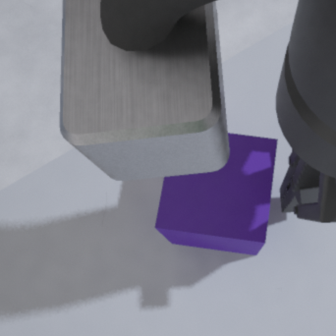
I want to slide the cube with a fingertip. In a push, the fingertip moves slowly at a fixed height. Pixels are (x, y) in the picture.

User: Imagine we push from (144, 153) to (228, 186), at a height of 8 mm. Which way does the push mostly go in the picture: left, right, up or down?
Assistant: right

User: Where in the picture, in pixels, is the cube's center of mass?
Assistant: (219, 197)

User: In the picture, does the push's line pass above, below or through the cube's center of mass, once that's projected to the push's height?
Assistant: Above it

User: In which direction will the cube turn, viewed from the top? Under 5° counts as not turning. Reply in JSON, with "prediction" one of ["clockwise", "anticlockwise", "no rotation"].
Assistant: {"prediction": "clockwise"}
